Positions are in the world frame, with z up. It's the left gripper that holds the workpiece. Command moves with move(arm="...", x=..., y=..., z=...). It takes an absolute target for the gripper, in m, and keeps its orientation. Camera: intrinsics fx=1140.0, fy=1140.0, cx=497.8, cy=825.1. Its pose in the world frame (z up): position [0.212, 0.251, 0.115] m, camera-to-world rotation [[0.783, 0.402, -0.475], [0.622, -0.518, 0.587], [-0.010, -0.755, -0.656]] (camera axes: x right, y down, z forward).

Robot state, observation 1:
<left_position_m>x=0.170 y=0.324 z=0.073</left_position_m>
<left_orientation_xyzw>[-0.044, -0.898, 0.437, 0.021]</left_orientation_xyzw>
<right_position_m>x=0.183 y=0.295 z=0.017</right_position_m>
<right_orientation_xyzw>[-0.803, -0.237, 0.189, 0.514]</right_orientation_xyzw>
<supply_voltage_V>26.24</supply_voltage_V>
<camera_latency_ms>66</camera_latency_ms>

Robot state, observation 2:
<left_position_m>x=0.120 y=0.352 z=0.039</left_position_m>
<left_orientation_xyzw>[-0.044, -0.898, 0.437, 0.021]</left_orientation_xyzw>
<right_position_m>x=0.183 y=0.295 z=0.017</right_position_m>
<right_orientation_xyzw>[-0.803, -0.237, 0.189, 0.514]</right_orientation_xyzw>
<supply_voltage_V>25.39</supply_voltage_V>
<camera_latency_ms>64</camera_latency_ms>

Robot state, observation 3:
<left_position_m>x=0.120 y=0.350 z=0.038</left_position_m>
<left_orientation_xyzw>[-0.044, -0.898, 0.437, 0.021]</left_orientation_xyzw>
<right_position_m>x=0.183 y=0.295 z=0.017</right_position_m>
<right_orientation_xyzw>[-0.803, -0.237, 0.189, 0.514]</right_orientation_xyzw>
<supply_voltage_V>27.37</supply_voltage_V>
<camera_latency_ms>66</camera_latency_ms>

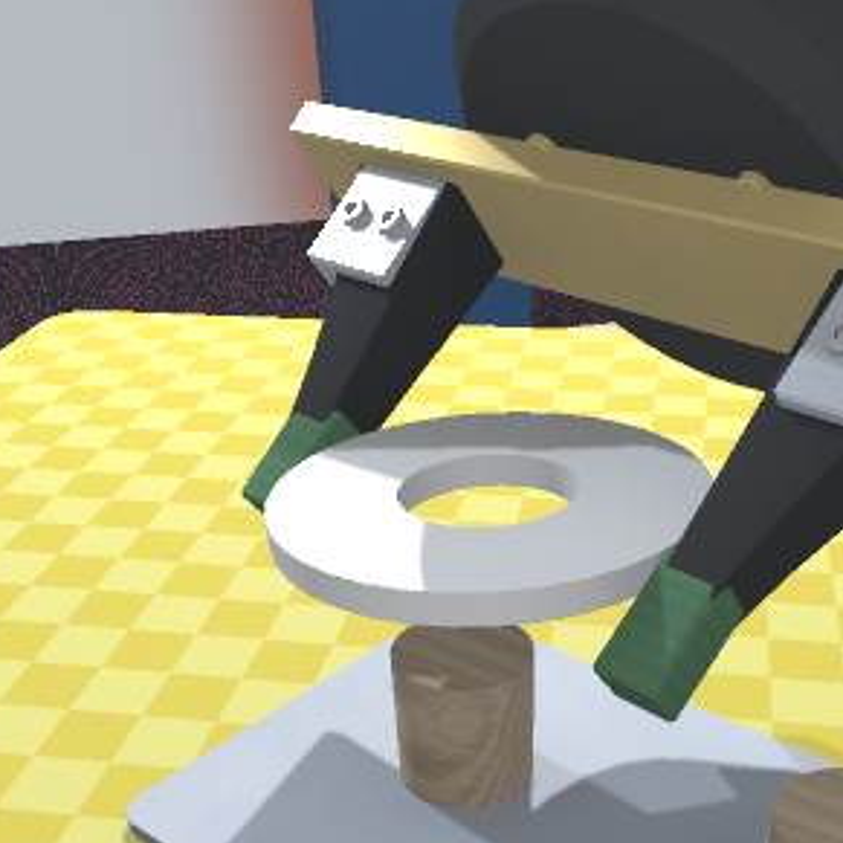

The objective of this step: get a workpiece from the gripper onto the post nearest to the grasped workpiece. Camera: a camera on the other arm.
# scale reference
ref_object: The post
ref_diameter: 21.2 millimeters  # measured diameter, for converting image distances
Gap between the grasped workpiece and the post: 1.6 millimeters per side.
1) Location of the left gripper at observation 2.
x=0.120 y=0.352 z=0.039
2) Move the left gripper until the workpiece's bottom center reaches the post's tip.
move(arm="left", x=0.116, y=0.347, z=0.018)
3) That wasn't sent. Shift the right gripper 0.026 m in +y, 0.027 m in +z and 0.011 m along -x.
move(arm="right", x=0.172, y=0.321, z=0.044)
